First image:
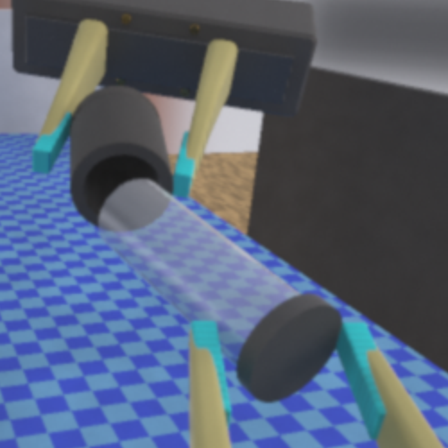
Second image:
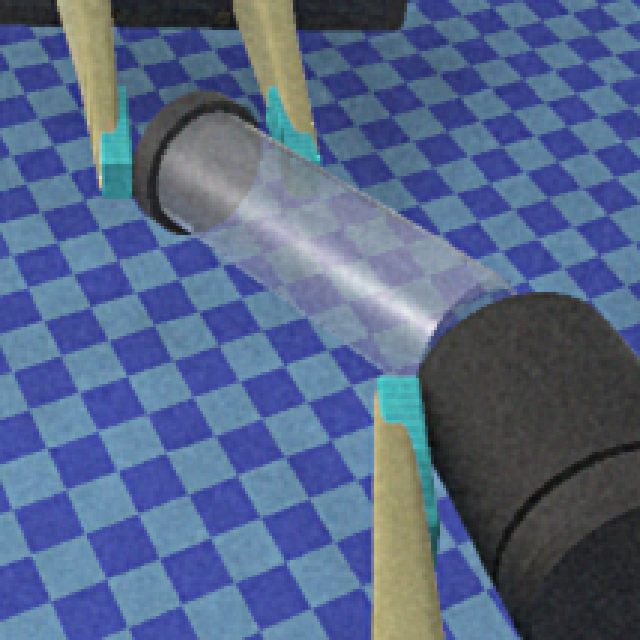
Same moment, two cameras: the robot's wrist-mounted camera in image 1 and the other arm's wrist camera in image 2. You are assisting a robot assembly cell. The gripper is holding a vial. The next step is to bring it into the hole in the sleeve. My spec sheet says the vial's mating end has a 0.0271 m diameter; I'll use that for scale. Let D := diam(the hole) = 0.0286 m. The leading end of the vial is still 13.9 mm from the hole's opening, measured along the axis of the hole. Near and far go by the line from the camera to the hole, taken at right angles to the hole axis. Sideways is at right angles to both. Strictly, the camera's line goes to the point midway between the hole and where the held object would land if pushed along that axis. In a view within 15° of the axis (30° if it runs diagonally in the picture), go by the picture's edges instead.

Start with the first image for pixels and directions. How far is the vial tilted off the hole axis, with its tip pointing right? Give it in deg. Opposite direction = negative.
-28
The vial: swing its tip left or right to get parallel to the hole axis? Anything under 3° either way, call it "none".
right
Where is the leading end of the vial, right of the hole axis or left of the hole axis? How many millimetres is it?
right, 2 mm
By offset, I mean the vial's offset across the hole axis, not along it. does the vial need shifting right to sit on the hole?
no
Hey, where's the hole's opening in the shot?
(122, 189)
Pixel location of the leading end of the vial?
(130, 213)
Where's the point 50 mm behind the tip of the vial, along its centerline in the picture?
(216, 287)
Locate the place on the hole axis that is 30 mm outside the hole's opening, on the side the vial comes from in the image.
(127, 237)
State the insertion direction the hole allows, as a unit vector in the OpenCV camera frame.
[-0.06, -0.67, 0.74]
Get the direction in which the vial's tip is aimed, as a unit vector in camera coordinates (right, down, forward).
[-0.52, -0.55, 0.66]
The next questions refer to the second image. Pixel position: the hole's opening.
(513, 383)
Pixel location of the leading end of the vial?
(472, 345)
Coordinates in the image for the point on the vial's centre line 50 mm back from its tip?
(294, 227)
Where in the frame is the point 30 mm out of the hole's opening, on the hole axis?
(454, 293)
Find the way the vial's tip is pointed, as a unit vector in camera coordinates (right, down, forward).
[0.66, 0.51, -0.56]
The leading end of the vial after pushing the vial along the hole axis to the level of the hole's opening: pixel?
(501, 390)
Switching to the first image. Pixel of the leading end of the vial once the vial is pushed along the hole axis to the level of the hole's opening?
(127, 192)
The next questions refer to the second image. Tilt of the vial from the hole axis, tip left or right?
right
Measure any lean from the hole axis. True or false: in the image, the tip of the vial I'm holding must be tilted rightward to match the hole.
False
